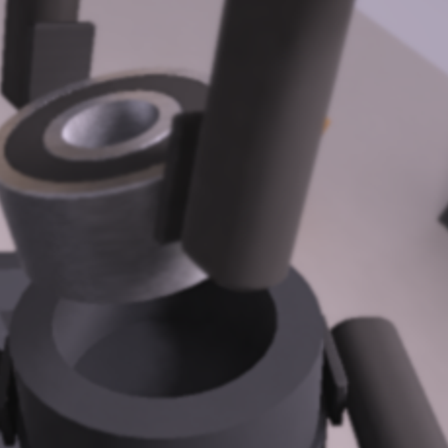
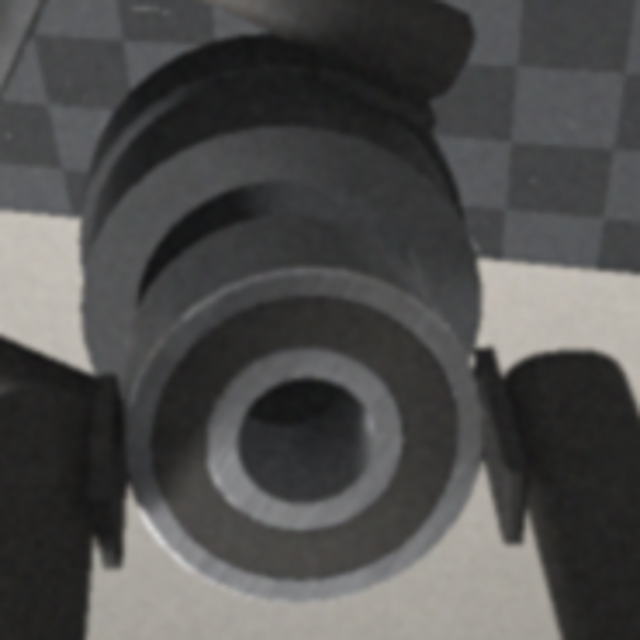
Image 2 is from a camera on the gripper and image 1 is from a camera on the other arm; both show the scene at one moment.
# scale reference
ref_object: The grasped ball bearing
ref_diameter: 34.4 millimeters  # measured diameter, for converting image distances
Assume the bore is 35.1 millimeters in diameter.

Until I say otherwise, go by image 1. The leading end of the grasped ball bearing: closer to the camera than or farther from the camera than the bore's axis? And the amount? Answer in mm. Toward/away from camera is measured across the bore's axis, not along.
closer, 2.5 mm

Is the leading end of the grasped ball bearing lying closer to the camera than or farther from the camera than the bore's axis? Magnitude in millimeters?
closer, 2.5 mm

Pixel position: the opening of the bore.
[163, 313]

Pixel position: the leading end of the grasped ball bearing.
[136, 222]

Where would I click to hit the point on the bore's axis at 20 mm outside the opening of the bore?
[156, 205]

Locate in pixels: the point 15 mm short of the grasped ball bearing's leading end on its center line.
[113, 129]

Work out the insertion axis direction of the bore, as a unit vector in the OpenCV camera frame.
[0.08, 0.88, 0.47]

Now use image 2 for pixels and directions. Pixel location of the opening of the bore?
[281, 312]

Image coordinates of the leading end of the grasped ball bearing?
[285, 369]

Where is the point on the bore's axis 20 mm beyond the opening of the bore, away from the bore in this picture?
[294, 406]

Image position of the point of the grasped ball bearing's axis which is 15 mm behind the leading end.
[304, 435]

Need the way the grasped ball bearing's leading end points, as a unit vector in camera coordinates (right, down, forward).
[-0.04, -0.20, 0.98]

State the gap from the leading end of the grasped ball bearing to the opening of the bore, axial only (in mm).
18.9 mm

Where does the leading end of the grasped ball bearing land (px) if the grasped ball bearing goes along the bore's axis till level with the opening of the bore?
[273, 284]

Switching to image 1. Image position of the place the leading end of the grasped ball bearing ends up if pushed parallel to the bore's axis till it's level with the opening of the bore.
[144, 325]

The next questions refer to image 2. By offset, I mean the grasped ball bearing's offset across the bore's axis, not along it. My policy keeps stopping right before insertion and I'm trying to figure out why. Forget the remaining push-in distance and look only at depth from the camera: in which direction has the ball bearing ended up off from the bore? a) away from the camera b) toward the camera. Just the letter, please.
b

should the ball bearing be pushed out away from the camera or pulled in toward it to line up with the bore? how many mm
pushed out away from the camera, 3.9 mm
